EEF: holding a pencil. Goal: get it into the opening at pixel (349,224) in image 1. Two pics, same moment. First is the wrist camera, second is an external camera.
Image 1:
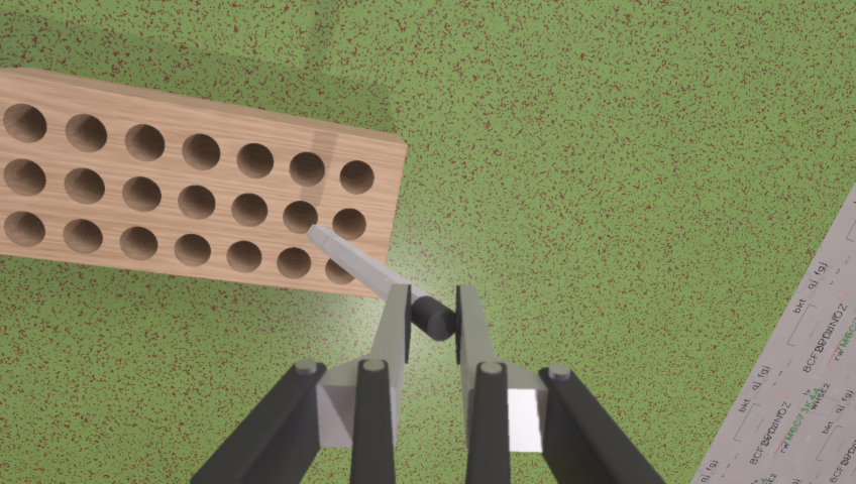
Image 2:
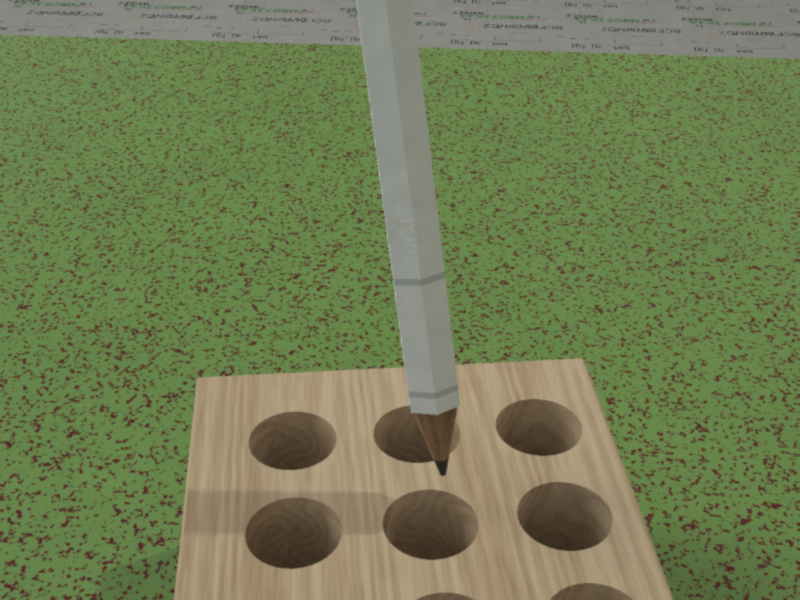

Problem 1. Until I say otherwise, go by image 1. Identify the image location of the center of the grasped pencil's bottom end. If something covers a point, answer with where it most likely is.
x=308, y=227
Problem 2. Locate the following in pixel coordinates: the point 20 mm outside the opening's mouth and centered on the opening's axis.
x=350, y=235
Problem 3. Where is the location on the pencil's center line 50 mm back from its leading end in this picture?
x=340, y=250
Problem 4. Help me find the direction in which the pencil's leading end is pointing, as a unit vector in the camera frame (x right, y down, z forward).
[-0.46, -0.23, 0.86]
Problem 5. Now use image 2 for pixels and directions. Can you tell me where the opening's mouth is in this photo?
x=416, y=433
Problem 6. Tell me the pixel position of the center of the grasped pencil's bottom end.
x=443, y=474
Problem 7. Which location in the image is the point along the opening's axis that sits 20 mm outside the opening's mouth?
x=418, y=357
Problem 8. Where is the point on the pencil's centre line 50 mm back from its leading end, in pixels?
x=411, y=220
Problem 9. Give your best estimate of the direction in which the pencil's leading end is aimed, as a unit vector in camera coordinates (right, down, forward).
[0.12, 0.94, 0.30]
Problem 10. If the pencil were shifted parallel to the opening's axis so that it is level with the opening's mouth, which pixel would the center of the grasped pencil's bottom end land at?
x=442, y=504
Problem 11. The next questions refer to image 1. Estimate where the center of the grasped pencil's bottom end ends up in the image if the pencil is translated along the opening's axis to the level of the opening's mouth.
x=308, y=223
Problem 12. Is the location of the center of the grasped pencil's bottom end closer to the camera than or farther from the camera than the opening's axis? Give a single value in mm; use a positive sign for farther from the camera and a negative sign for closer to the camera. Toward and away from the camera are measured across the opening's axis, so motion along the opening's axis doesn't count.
-0.7
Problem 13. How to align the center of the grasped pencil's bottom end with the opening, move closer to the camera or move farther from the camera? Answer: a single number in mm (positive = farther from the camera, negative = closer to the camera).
+0.7
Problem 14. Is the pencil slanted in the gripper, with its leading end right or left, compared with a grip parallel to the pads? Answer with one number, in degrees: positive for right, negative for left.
-29
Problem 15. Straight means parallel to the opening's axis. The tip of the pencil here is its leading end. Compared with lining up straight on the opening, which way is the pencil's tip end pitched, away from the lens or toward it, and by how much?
Away from the lens, 3°
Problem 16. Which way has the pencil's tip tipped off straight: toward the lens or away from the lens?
Away from the lens, by 3°.
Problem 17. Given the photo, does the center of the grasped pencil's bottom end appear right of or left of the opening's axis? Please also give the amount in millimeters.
left, 21.5 mm
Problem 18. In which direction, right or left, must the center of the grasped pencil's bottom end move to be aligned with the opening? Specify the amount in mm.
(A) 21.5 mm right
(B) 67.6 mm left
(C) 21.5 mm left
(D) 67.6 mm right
A
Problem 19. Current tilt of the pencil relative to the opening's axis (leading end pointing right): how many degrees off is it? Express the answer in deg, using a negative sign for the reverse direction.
-18
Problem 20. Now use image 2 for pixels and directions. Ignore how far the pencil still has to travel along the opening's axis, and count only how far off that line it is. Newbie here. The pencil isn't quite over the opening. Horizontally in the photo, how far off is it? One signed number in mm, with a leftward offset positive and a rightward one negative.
-5.5 mm
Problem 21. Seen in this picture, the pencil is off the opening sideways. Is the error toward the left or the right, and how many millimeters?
Toward the right, 5.5 mm
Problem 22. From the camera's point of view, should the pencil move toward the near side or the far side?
Toward the far side.
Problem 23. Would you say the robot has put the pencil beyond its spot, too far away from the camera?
No
